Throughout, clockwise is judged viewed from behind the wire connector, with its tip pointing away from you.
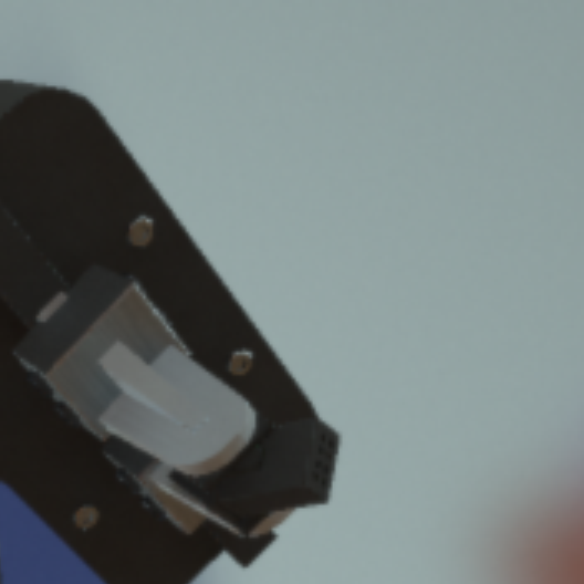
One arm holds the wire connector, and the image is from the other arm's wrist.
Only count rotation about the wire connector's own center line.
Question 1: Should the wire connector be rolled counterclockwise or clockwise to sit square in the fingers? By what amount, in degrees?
14° counterclockwise

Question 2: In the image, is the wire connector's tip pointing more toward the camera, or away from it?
Toward
